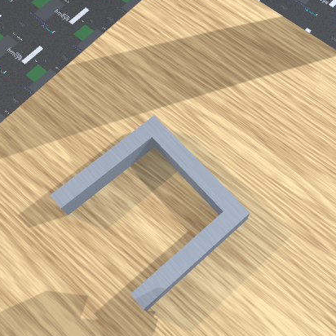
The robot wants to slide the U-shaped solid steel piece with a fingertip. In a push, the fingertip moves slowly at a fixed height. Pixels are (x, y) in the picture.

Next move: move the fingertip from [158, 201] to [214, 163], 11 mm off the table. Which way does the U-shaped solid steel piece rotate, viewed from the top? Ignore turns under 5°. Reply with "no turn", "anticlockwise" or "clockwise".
no turn
